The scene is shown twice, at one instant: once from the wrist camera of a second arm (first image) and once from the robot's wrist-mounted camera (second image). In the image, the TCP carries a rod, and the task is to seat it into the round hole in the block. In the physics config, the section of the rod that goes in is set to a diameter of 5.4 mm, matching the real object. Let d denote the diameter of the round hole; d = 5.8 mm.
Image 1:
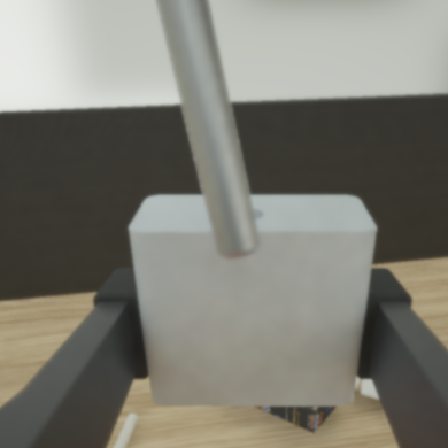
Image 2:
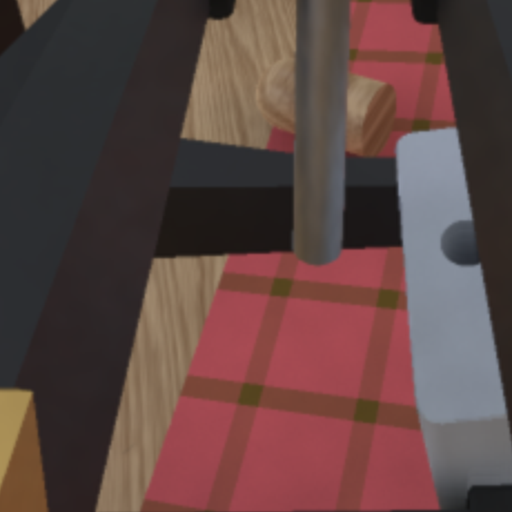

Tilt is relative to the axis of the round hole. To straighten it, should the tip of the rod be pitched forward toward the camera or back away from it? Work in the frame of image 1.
The tip should be pitched back away from the camera.
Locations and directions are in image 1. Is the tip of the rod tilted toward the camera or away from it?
toward
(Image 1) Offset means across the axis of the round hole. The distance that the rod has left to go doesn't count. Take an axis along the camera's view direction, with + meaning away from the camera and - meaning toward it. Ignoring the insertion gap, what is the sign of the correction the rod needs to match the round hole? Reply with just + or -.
+
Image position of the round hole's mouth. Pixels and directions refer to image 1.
(244, 214)
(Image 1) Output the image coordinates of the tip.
(240, 253)
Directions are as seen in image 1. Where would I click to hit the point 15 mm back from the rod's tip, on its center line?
(210, 123)
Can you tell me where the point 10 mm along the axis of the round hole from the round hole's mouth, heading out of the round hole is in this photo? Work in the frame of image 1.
(244, 144)
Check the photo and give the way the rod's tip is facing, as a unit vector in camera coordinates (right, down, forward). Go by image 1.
[0.21, 0.92, 0.34]
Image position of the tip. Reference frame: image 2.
(317, 252)
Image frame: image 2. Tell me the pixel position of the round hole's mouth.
(467, 242)
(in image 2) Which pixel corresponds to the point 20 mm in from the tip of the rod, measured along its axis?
(321, 99)
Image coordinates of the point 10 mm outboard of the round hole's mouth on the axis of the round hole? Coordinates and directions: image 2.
(458, 183)
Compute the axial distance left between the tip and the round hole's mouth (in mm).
0.7 mm
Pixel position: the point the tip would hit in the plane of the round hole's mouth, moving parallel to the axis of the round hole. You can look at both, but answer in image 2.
(318, 256)
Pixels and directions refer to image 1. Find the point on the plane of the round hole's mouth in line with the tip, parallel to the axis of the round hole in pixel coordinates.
(240, 259)
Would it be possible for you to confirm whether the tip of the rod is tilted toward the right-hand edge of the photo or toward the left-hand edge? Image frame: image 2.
It is tilted toward the left-hand edge.
